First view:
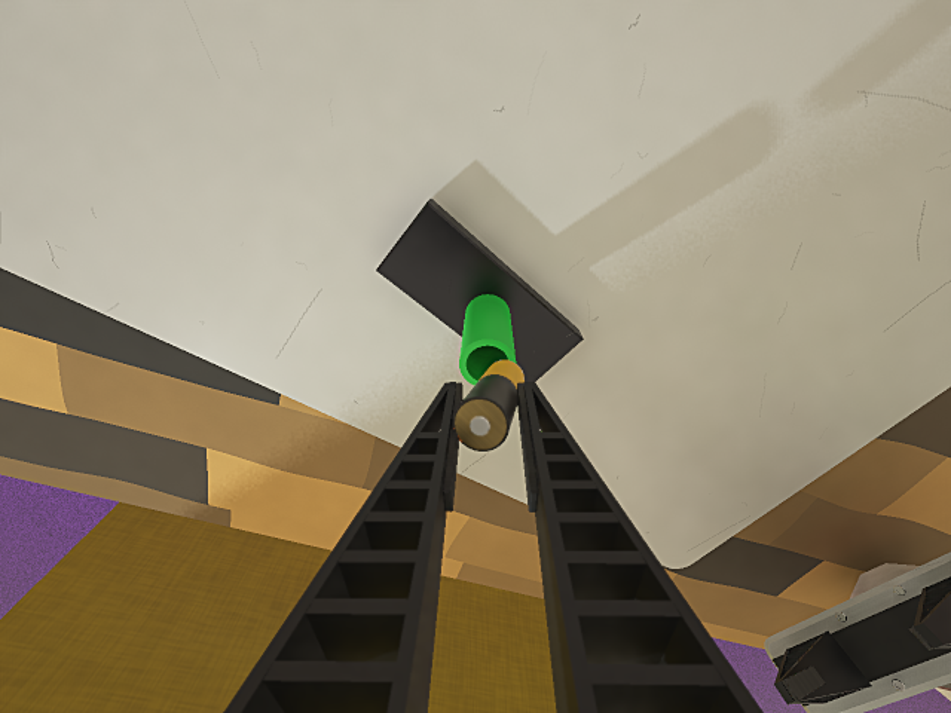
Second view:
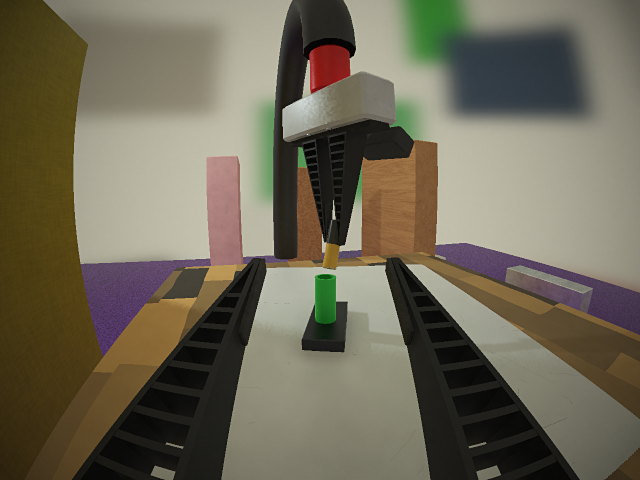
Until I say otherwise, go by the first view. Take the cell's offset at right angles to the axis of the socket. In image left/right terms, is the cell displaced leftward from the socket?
No
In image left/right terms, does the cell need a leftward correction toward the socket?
Yes
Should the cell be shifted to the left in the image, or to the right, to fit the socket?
It should be shifted to the left.
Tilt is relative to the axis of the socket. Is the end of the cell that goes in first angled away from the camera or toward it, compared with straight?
away
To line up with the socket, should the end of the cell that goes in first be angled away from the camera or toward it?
toward
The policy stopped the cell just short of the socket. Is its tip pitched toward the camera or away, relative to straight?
Its tip is pitched away from the camera.
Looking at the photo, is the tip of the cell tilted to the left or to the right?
To the right.
